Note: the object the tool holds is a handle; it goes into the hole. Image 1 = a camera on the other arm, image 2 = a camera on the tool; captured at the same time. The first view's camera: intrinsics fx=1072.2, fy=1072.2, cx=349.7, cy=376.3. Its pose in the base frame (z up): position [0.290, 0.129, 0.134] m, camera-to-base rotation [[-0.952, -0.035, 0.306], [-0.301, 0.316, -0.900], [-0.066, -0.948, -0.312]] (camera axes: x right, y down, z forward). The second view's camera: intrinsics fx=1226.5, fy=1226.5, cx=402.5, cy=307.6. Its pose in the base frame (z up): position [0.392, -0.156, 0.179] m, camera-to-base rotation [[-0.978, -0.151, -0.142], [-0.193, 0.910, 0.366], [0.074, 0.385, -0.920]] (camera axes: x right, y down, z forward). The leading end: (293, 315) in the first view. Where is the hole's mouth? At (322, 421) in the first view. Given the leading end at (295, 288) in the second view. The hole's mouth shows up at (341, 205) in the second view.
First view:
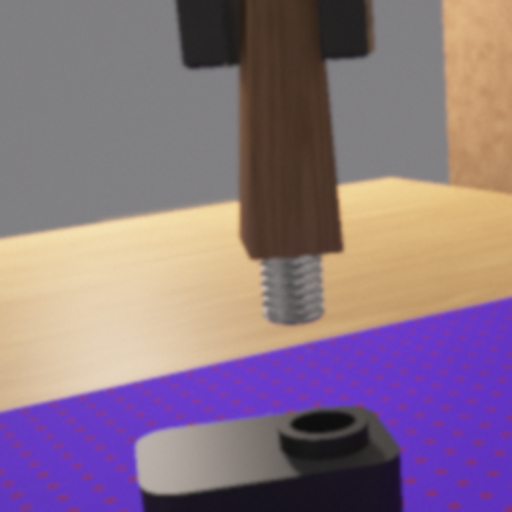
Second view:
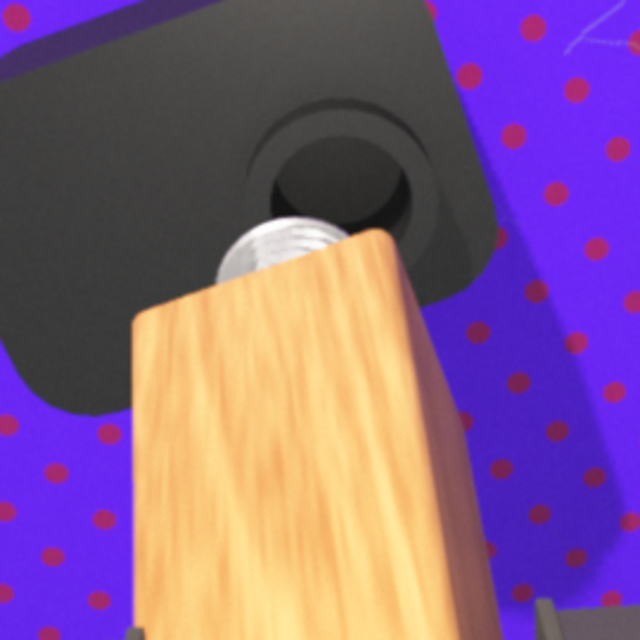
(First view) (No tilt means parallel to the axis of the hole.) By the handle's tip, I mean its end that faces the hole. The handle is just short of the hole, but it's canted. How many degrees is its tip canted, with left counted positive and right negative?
+2.0°
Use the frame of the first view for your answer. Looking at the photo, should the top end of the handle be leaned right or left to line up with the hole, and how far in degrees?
Left, 2.0°
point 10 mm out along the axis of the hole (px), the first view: (319, 385)
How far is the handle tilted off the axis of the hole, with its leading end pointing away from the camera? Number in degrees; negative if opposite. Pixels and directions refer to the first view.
4.9
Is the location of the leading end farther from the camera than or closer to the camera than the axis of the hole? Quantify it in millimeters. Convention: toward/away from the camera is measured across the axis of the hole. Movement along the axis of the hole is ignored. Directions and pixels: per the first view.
1.6 mm farther
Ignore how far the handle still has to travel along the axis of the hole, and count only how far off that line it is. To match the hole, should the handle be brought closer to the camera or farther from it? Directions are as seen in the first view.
Closer
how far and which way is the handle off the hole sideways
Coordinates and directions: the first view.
5.1 mm left
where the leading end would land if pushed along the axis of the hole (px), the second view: (296, 200)
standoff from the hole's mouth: 28.3 mm
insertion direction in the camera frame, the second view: [-0.07, -0.39, 0.92]
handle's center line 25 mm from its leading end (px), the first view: (288, 217)
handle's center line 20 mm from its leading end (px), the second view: (306, 393)
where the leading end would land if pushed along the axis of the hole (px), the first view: (302, 421)
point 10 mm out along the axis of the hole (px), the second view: (344, 232)
